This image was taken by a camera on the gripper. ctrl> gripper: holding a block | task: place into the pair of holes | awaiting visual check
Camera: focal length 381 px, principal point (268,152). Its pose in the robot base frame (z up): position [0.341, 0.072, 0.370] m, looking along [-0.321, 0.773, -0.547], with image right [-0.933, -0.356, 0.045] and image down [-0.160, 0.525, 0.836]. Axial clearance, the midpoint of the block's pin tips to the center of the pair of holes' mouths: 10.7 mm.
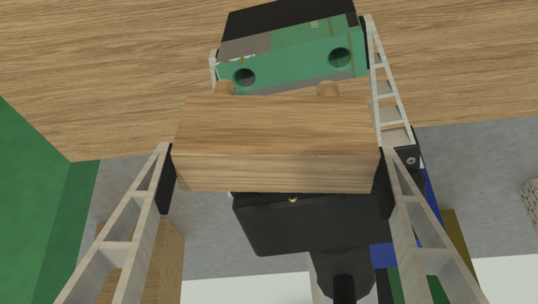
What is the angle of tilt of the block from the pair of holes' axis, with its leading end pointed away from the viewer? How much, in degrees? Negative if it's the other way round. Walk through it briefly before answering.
If it were straight, the block would be seen about 33° from end-on
It's seen about 35° from end-on
Its back end leans 35 - 33 = 2° away from the viewer, so its leading end points toward the viewer
So: -2
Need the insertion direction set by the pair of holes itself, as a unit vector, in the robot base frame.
[-0.16, 0.20, -0.97]
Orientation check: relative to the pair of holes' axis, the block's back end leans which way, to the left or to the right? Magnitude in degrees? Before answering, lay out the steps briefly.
Leading end at (276,87)
30 mm back along its center line: (275,142)
If it were straight, that would be at (274,140)
The difference has a component of 0.9 px to the right
At about 3.13 px/mm, that's 0.9 / 3.13 = 0.3 mm
Its back end leans asin(0.3 / 30) = 1° that way, so its leading end points to the left
So: 1° right
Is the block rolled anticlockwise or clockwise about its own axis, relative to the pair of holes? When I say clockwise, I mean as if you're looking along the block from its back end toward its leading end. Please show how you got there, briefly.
Across its leading end, its midline runs from (215,87) to (337,88)
Matched to the pair of holes, that would run from (218,99) to (337,75)
So it's rolled about 14° clockwise
So: clockwise
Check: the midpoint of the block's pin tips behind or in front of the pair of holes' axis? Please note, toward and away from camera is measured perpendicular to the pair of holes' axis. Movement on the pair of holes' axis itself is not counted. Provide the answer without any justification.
behind
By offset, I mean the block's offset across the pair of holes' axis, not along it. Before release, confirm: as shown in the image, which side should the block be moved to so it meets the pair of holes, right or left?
Right
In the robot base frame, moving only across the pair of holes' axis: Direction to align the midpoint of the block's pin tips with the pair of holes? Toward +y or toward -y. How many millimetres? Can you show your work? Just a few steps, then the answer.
Move to the right ≈ 5.7 mm, along [-0.92, -0.38, 0.07]
Move away from the viewer ≈ -1.6 mm, along [-0.36, 0.90, 0.24]
y: 5.7 × -0.38 + -1.6 × 0.9 = -3.6 mm
So: 3.6 mm -y
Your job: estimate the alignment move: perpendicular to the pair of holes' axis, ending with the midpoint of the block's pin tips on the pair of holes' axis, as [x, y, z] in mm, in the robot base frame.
[-4.7, -3.6, 0.0]
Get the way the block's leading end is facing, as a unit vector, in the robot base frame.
[-0.14, 0.17, -0.98]
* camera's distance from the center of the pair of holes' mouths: 15.4 cm
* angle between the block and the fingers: 3°
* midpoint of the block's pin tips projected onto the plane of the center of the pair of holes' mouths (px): (276,72)
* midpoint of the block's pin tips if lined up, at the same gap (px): (291,84)
